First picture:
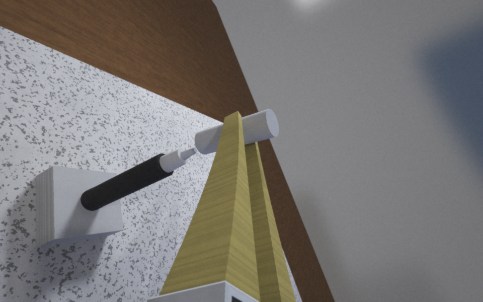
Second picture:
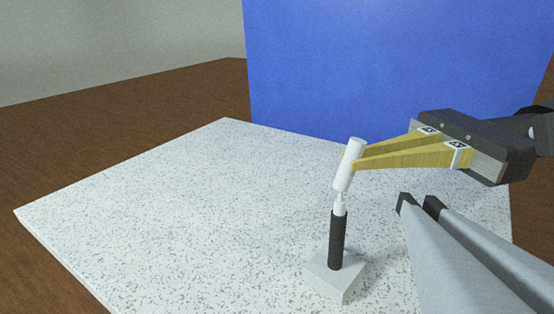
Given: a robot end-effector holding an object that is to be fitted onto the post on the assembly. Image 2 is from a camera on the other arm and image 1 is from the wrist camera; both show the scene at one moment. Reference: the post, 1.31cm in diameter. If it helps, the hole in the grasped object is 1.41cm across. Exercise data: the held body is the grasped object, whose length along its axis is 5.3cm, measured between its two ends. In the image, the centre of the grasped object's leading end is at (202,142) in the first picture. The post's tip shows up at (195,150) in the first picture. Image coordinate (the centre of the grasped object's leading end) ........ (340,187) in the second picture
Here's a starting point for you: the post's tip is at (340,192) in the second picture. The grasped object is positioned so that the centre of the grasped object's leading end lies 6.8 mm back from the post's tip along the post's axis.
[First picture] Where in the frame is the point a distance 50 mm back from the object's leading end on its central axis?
(267,124)

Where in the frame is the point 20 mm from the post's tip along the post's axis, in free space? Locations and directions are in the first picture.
(219,138)

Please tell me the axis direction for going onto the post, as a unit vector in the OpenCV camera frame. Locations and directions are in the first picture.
[-0.87, 0.39, 0.30]

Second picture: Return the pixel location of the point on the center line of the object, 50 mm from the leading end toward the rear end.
(357,143)

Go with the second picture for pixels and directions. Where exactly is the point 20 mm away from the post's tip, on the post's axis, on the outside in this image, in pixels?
(342,176)

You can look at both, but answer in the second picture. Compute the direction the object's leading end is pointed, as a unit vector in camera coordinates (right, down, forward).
[-0.24, 0.88, 0.41]

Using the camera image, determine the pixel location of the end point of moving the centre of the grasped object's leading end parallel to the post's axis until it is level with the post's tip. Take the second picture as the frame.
(339,193)

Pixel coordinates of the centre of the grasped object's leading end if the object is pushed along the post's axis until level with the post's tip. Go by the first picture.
(194,146)

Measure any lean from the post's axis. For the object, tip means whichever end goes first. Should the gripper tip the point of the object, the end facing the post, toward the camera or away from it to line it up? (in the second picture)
Away from it

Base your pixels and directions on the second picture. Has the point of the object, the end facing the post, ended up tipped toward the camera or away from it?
Toward the camera

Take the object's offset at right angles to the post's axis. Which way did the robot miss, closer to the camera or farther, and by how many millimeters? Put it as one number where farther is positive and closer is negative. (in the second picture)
-2.1 mm

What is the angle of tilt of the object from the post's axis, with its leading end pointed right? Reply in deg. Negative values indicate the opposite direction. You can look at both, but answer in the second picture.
-14

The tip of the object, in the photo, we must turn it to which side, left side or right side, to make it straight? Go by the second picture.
right
